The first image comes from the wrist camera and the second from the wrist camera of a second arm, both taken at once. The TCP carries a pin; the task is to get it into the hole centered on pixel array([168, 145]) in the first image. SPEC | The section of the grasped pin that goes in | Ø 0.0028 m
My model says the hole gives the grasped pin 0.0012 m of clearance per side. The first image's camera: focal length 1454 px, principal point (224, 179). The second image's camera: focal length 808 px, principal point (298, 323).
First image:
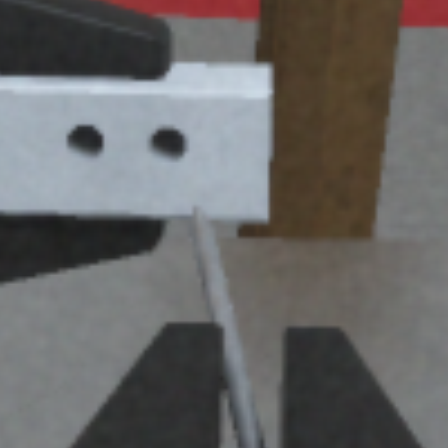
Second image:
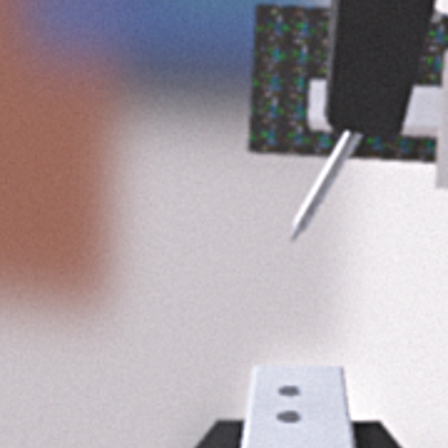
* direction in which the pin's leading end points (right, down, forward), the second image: [-0.51, 0.86, 0.07]
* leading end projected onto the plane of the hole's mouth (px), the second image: (290, 380)
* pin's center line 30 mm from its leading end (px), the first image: (243, 412)
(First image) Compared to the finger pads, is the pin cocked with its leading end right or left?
left
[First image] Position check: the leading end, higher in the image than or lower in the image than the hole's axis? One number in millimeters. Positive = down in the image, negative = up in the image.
0
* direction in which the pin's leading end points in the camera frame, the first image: [-0.18, -0.72, 0.67]
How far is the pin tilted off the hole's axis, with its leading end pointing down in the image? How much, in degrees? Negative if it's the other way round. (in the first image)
-31
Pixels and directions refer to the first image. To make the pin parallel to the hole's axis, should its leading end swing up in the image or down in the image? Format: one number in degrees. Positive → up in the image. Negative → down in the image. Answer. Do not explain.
-31
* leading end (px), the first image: (195, 204)
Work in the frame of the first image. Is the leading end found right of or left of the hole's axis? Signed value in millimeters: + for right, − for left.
5
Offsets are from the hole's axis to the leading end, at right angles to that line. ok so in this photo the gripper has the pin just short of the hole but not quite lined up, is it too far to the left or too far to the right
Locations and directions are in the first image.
too far to the right
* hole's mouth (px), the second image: (290, 391)
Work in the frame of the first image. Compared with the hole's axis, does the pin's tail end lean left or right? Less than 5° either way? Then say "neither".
right
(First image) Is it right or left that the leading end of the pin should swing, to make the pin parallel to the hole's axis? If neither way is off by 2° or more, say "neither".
right
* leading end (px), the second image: (290, 242)
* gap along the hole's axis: 28 mm
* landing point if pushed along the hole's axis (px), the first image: (205, 145)
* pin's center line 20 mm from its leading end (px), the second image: (344, 148)
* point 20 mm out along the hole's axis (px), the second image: (290, 290)
